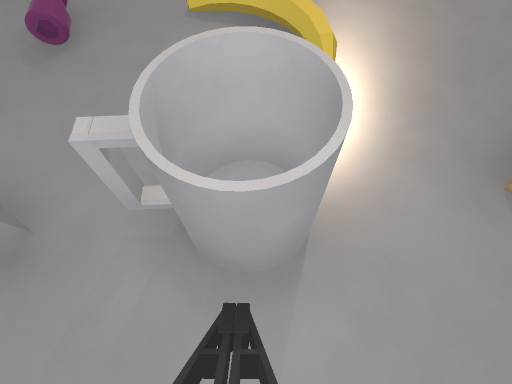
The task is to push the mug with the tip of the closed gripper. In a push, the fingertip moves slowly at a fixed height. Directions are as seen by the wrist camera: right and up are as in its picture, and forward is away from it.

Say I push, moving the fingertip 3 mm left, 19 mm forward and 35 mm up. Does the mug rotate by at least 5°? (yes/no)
no

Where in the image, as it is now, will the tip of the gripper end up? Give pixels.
[233, 224]

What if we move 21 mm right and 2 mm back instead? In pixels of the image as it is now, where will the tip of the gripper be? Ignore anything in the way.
[286, 313]

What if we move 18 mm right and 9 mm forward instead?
[277, 303]
